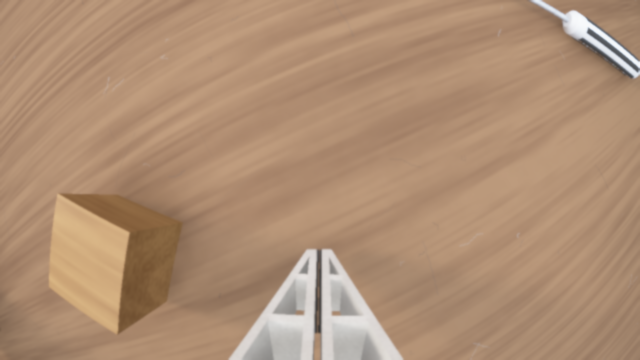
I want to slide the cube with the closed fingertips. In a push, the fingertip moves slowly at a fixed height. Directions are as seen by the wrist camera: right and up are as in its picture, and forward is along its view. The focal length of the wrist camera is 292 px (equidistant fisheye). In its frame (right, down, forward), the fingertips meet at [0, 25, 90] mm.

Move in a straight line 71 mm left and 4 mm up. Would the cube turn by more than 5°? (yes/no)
yes

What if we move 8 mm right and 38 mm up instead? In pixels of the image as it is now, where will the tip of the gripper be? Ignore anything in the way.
[343, 136]
